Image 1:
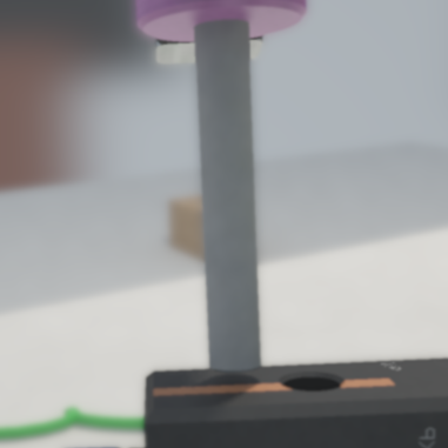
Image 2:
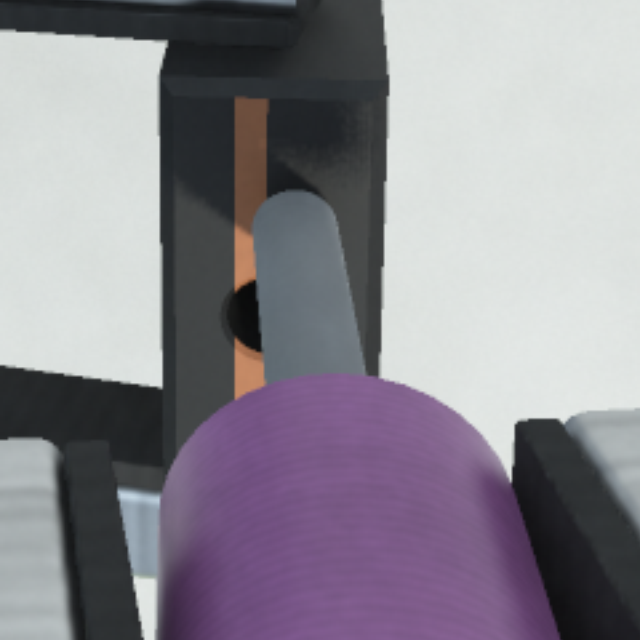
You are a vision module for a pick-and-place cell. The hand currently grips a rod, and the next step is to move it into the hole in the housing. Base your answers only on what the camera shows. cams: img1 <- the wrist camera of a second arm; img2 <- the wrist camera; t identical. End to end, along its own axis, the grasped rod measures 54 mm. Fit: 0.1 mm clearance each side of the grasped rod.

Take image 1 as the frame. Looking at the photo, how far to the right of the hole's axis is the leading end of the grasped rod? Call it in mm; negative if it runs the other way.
-7

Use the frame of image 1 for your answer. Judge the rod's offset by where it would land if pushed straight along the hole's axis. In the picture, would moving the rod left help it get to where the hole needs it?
No

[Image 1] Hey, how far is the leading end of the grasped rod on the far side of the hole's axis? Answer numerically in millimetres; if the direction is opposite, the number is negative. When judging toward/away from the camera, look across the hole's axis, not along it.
0
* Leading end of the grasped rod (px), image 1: (235, 367)
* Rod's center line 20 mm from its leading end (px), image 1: (226, 148)
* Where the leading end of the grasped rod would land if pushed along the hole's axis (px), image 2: (294, 218)

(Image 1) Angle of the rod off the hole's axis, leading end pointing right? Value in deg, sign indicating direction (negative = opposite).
+0.7
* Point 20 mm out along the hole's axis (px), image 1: (308, 158)

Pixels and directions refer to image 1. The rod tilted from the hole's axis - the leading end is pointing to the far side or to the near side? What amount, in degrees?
4.2° to the near side
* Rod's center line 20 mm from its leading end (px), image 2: (317, 396)
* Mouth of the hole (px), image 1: (311, 381)
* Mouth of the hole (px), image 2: (269, 319)
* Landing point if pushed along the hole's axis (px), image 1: (235, 379)
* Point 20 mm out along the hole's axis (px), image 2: (257, 500)
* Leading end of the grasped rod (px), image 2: (294, 226)
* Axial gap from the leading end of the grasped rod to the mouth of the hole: 1 mm
